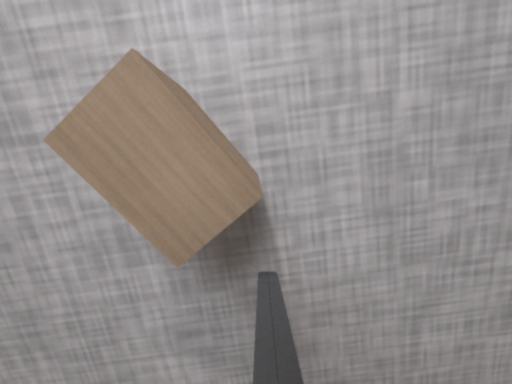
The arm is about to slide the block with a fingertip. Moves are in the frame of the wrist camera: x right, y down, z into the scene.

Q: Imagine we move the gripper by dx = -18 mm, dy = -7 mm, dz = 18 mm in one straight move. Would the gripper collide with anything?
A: No

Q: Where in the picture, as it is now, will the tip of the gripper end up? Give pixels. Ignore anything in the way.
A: (240, 254)

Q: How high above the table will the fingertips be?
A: 31 mm
